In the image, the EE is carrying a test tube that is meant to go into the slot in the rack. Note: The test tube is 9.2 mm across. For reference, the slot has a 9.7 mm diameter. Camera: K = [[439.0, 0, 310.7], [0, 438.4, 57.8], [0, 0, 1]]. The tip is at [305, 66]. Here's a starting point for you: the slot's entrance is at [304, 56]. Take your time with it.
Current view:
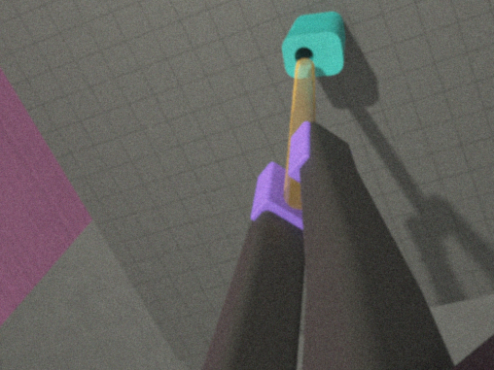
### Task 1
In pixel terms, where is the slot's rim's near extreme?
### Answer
[307, 47]
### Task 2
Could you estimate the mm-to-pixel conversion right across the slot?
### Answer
2.0
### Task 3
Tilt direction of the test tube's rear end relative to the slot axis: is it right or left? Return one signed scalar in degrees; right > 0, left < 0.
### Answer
6
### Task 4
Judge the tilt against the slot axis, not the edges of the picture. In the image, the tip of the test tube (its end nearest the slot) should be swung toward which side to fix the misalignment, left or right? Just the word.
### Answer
right
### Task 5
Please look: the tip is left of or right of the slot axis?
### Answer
right
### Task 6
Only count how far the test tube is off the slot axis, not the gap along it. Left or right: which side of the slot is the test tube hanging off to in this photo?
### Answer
right
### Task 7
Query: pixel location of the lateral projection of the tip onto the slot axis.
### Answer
[302, 62]
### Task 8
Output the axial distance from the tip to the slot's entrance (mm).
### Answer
9 mm
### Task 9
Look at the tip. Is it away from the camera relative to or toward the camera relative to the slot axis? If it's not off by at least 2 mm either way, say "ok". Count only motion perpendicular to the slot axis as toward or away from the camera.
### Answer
ok
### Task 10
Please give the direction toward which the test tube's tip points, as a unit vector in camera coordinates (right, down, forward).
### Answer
[0.00, -0.34, 0.94]
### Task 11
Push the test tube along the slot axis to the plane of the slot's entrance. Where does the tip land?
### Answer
[307, 60]
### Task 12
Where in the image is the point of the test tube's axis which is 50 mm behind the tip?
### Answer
[303, 113]
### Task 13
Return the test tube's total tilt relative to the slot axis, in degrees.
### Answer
6 degrees
